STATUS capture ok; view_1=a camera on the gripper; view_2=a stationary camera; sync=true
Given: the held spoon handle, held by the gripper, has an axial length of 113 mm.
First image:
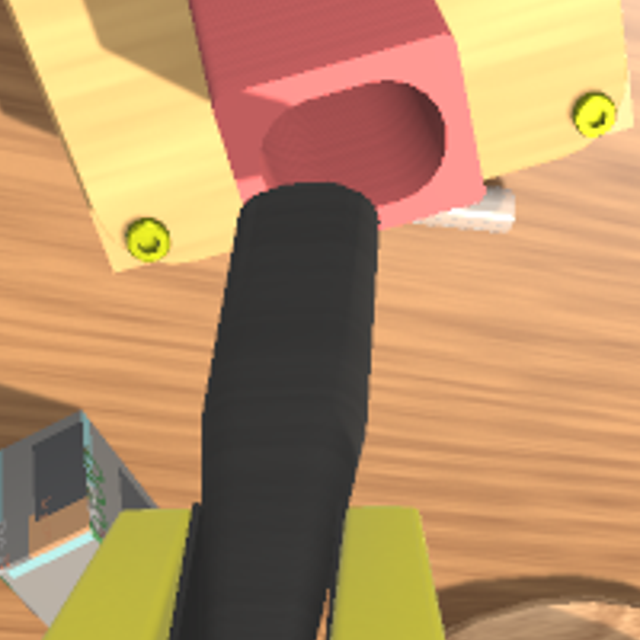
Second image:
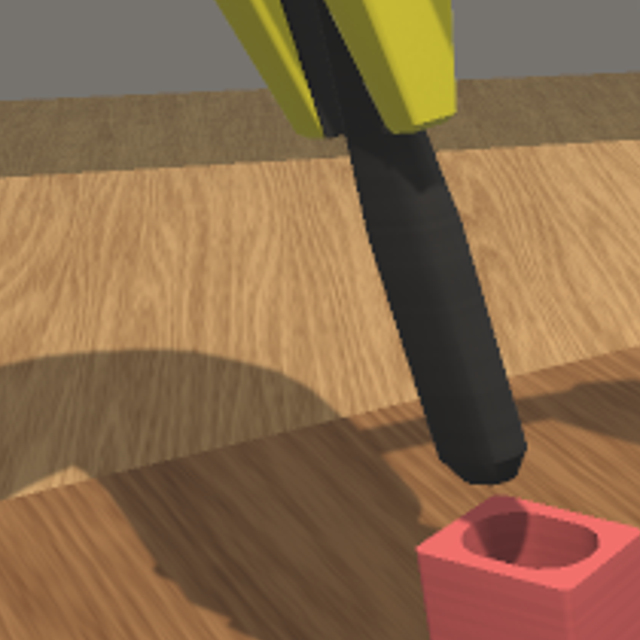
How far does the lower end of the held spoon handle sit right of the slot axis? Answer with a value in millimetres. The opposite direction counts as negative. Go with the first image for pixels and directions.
-6
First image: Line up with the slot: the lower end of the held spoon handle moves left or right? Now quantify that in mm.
right, 6 mm
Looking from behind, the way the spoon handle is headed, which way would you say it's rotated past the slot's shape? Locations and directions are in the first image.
Clockwise.
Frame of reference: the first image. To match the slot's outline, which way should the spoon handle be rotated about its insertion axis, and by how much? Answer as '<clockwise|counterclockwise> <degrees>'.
counterclockwise 7
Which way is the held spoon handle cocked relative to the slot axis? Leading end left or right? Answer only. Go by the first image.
right
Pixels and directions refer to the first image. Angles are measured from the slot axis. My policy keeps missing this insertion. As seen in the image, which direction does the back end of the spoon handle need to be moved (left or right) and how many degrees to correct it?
Right, 12 degrees
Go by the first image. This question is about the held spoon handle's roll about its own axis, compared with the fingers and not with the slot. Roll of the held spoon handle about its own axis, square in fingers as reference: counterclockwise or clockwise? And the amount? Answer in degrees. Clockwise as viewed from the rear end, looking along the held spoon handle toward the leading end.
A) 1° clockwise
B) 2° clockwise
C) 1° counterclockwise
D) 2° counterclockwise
D
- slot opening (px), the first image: [354, 152]
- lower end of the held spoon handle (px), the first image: [311, 203]
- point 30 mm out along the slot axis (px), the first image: [406, 300]
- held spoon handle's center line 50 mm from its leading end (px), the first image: [271, 528]
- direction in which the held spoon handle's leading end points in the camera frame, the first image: [-0.01, -0.73, 0.68]
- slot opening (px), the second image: [530, 539]
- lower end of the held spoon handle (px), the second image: [490, 477]
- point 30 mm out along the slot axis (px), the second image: [509, 346]
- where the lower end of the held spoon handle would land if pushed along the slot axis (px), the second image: [497, 530]
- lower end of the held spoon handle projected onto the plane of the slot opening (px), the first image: [299, 164]
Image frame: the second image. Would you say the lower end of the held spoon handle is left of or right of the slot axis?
left
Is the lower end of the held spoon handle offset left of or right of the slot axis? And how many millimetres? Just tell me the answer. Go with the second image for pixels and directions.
left, 5 mm
